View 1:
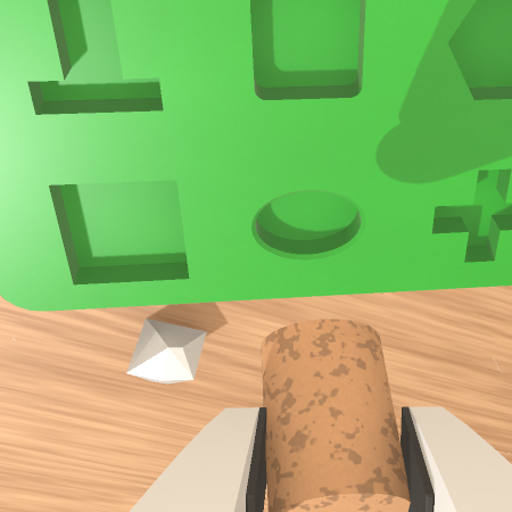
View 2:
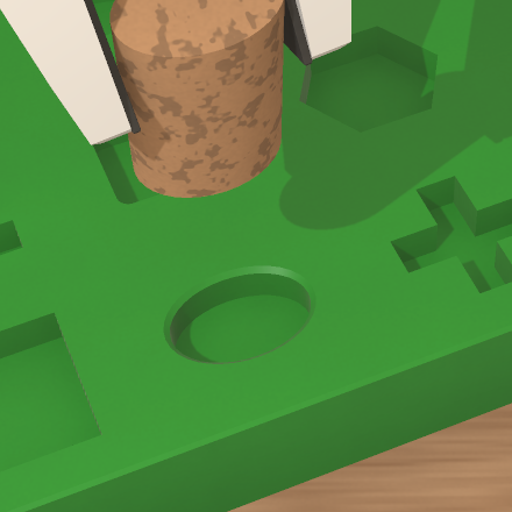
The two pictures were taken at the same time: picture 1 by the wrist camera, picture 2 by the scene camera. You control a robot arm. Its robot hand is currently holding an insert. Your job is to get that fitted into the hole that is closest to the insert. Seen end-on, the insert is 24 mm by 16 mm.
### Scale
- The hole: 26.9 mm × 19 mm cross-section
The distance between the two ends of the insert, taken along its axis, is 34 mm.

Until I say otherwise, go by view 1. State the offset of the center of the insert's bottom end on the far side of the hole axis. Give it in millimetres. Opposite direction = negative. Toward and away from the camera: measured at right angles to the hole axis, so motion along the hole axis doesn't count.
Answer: 0.1
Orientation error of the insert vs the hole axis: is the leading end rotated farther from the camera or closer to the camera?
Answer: Closer
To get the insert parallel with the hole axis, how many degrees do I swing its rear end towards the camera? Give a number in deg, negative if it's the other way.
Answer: 12
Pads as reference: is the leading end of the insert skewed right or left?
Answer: Left
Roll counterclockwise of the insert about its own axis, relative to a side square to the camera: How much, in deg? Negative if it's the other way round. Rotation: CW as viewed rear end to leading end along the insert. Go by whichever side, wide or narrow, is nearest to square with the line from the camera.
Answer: -5
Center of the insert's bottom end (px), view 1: (320, 343)
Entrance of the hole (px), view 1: (309, 226)
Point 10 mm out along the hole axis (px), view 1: (312, 248)
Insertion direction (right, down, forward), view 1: [-0.10, -0.56, 0.82]
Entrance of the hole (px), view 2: (240, 313)
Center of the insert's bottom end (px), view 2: (207, 149)
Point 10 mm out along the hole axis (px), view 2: (234, 279)
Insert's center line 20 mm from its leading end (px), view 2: (202, 70)
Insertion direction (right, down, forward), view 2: [0.05, 0.53, 0.85]
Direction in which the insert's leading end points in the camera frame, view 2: [-0.04, 0.36, 0.93]
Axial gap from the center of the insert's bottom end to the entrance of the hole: 42.8 mm
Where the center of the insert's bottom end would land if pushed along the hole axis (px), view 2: (234, 316)
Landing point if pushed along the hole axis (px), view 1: (304, 226)
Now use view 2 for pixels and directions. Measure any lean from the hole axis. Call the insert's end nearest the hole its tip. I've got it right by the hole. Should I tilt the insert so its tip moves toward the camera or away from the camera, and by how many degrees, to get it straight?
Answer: Tip toward the camera, 12°
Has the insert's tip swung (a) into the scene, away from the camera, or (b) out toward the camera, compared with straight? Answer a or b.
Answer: a
